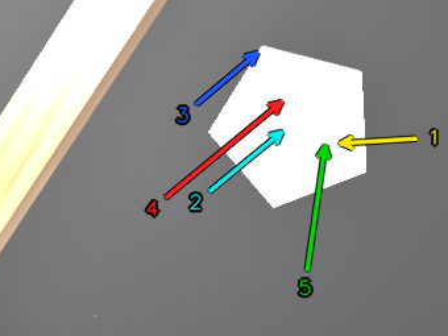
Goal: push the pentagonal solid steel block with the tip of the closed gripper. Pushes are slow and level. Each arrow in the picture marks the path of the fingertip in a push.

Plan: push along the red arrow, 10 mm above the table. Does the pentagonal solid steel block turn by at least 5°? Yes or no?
Yes
